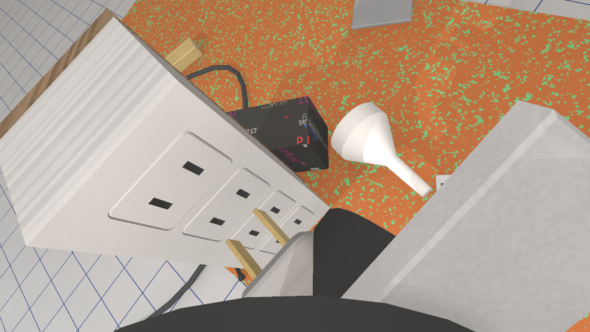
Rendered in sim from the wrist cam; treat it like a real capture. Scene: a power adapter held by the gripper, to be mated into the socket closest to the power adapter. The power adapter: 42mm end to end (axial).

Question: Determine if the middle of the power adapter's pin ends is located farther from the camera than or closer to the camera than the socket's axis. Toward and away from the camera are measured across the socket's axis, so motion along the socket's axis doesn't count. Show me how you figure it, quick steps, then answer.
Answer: Leading end at (245, 225), socket at (230, 207)
Gap along the axis ≈ 10.0 mm
Pushed straight in, it lands at (228, 205)
Its miss has a component of 3.4 px closer to the camera
Scale that way ≈ 1.6 px/mm
Offset = 3.4 / 1.6 = 2.1 mm
=> Closer

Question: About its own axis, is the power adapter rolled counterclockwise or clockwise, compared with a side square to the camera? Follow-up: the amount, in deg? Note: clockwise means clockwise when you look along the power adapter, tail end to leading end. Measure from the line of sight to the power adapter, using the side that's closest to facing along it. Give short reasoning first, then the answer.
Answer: Across its leading end, its midline runs from (230, 242) to (260, 209)
Square to the camera, that would run from (227, 241) to (262, 211)
So it's rolled about 18° counterclockwise
=> 18° counterclockwise

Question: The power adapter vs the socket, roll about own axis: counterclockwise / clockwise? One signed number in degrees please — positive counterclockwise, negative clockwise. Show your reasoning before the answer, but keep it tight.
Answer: Across its leading end, its midline runs from (230, 242) to (260, 209)
Matched to the socket, that would run from (229, 242) to (260, 209)
So it's rolled about 2° counterclockwise
=> +2

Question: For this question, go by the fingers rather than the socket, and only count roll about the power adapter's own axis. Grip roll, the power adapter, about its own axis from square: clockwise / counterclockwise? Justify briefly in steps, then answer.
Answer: Across its leading end, its midline runs from (230, 242) to (260, 209)
Square in the fingers, that would run from (234, 242) to (256, 208)
So it's rolled about 17° clockwise
=> Clockwise

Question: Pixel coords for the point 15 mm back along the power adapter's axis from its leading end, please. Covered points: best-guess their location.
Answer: (274, 261)

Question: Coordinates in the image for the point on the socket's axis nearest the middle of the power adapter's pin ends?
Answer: (247, 228)
